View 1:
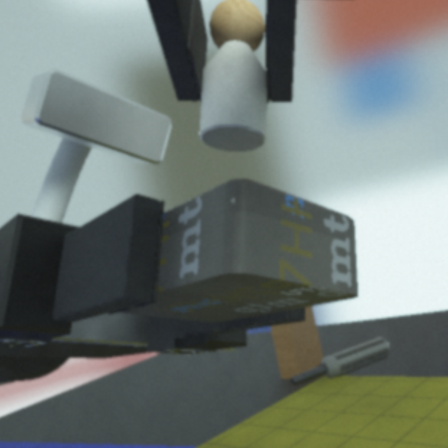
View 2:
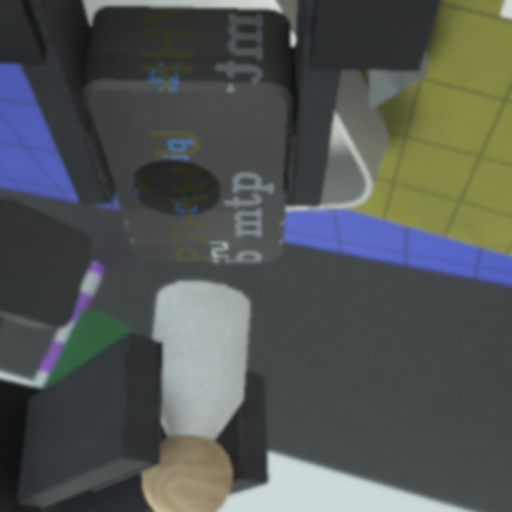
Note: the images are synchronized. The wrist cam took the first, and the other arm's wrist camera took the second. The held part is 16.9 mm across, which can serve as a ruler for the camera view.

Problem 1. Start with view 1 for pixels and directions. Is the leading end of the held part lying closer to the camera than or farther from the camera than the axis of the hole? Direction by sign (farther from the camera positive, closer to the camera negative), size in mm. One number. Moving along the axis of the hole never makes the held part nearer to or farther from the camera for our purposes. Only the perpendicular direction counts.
4
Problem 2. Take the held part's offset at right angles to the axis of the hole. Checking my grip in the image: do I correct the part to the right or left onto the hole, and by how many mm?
Left, 5 mm
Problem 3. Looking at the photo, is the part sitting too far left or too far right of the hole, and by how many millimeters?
Too far right, 5 mm
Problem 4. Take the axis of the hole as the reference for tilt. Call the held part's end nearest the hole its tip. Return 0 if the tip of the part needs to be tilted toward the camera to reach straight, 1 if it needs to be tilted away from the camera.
0
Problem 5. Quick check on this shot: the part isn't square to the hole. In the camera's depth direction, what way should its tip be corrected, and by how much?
Toward the camera, 5°
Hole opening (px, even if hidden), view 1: [207, 225]
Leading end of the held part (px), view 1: [233, 140]
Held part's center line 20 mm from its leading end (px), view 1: [235, 70]
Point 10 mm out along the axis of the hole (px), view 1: [210, 185]
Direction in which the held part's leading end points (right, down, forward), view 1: [0.00, 0.97, -0.24]
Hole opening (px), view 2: [176, 189]
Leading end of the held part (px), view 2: [204, 299]
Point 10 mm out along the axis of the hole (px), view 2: [174, 232]
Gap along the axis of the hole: 24 mm
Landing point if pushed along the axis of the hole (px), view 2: [208, 190]
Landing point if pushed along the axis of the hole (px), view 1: [229, 231]
